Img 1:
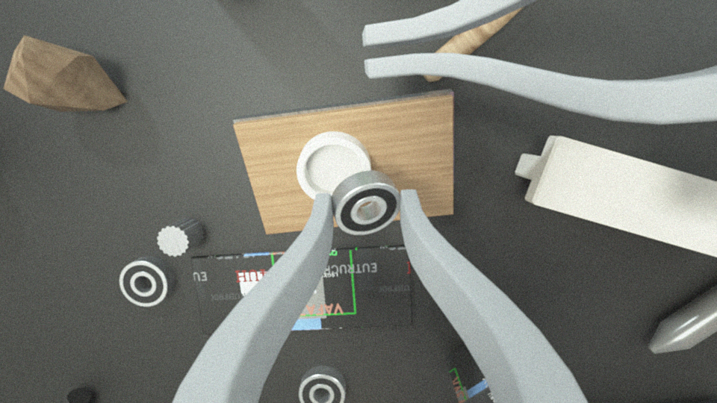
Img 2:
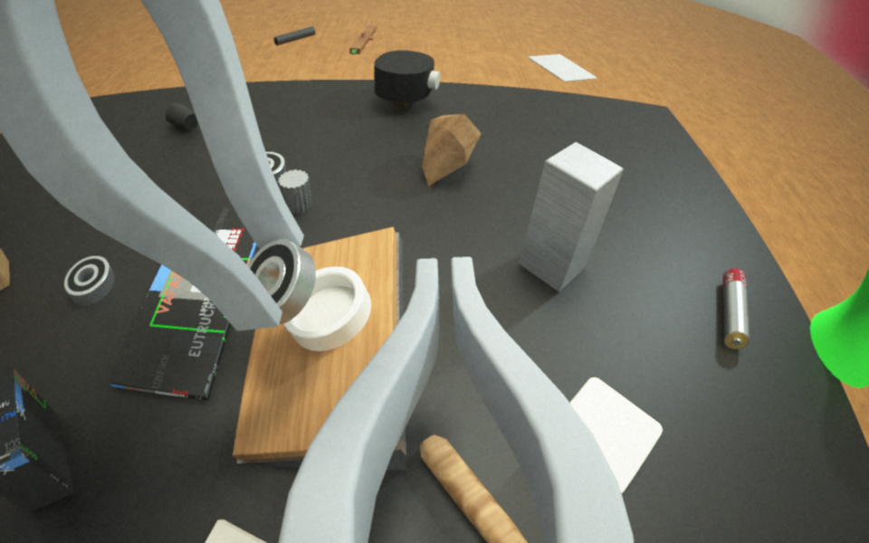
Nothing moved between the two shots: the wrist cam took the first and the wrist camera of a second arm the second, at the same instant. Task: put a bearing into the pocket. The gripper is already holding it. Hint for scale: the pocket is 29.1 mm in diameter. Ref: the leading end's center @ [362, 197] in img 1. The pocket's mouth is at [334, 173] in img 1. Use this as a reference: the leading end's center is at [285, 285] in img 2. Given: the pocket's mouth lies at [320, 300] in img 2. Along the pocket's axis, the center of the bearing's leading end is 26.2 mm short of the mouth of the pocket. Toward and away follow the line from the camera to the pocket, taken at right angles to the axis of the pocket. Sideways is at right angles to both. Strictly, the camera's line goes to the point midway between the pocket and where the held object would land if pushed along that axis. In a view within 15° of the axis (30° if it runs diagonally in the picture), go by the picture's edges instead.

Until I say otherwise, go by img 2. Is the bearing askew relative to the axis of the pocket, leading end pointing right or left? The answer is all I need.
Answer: right
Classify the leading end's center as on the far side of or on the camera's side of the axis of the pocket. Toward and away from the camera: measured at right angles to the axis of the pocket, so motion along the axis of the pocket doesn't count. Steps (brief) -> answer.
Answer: Img 2: leading end at [285, 285], pocket at [320, 300]
Img 1: leading end at [362, 197], pocket at [334, 173]
Let g be the gap along the axis, d the offset away from img 2's camera, and s the offset to the right in img 2
s ≈ -8.1 mm
In img 2 it looks 11.2 mm out along the axis: 0.73 g + 0.68 d + 0.02 s = 11.2
In img 1 it looks 13.6 mm across the axis (right is positive): -0.67 d - 0.75 s = 13.6
Solving: g = 26.0 mm, d = -11.2 mm
Answer: camera's side
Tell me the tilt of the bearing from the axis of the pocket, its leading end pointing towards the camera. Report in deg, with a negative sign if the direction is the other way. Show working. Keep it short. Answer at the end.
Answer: Leading end at [285, 285]
10 mm back along its center line: [265, 275]
If it were straight, that would be at [272, 267]
The difference has a component of 1.2 px towards the camera
At about 1.76 px/mm, that's 1.2 / 1.76 = 0.7 mm
Its rear end leans asin(0.7 / 10) = 4° that way, so its leading end points away from the camera
Answer: -4
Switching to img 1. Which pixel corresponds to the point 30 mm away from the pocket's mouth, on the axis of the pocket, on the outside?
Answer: [330, 203]
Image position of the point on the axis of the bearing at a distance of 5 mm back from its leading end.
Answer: [366, 205]
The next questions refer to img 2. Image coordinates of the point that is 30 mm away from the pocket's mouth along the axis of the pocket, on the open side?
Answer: [288, 250]
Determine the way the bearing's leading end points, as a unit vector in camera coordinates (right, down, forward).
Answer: [0.46, 0.37, 0.80]
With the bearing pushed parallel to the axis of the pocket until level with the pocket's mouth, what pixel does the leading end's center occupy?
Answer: [315, 328]
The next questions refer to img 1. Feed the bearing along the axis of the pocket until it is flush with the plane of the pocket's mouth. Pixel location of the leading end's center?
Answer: [362, 171]
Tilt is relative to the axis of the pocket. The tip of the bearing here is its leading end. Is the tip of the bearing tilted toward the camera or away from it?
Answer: toward
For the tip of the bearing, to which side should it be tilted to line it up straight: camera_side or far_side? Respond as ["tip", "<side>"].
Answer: ["tip", "far_side"]
